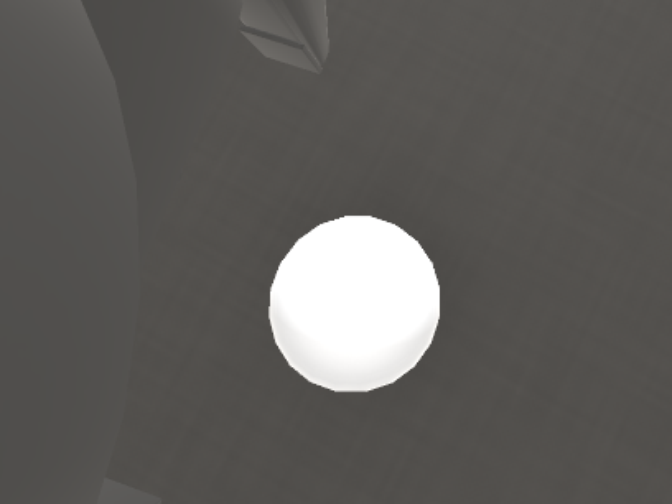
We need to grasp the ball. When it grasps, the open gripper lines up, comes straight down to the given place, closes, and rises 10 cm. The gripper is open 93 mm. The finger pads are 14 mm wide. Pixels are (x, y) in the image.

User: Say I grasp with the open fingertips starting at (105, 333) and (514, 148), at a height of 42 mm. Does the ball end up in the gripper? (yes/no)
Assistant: no
